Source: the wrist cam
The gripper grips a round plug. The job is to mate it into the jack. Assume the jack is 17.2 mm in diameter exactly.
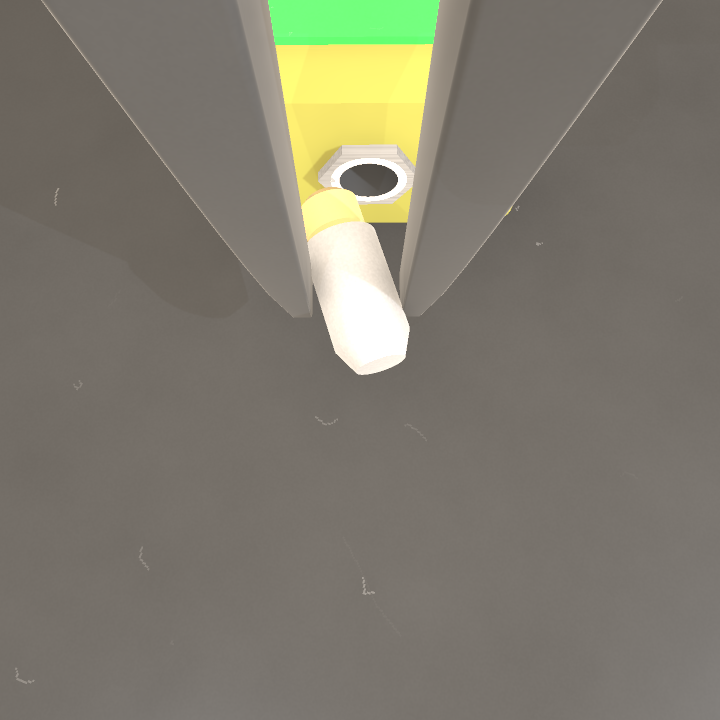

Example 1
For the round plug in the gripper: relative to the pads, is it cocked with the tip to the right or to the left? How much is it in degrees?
17° left

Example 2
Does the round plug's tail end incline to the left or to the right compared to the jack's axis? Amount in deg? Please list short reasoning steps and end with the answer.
Tip at [325, 199]
50 mm back along its center line: [380, 363]
If it were straight, that would be at [323, 371]
The difference has a component of 56.3 px to the right
At about 3.88 px/mm, that's 56.3 / 3.88 = 14.5 mm
Its tail end leans asin(14.5 / 50) = 17° that way, so its tip points to the left
Final answer: 17° right

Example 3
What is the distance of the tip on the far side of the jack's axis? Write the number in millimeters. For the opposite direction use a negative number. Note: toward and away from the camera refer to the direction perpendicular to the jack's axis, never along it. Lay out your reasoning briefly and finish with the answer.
Tip at [325, 199], jack at [368, 180]
Gap along the axis ≈ 8.9 mm
Pushed straight in, it lands at [325, 172]
Its miss has a component of 8.8 px nearer to the camera
Scale that way ≈ 1.99 px/mm
Offset = 8.8 / 1.99 = 4.4 mm
Final answer: -4.4

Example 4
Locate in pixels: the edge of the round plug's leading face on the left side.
[305, 204]

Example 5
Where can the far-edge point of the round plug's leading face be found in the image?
[326, 210]

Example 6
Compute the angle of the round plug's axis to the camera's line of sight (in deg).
59
